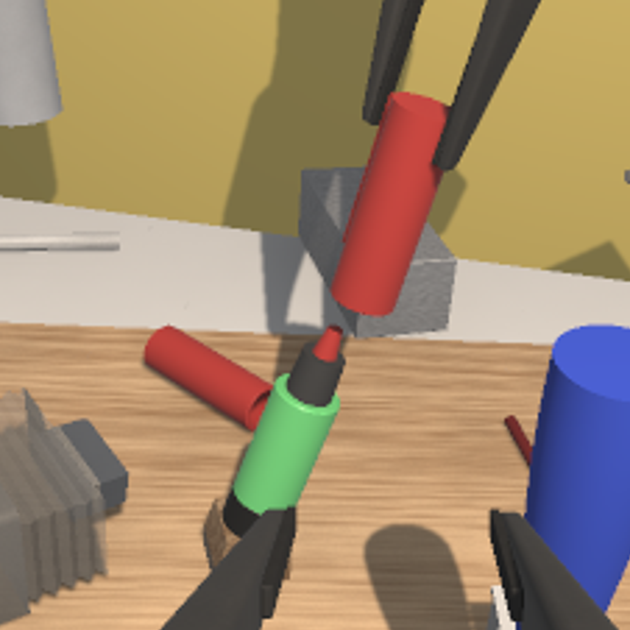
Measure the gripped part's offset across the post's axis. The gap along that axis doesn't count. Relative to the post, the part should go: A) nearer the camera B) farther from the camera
B

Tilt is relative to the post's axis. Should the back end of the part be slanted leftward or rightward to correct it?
It should be slanted rightward.

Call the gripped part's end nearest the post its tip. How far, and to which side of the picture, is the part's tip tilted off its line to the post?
4° to the right

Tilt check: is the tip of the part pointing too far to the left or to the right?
right

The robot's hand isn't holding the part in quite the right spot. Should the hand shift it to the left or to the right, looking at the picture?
It should shift it to the left.

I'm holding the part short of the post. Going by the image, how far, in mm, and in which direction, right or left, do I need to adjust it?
3 mm, left
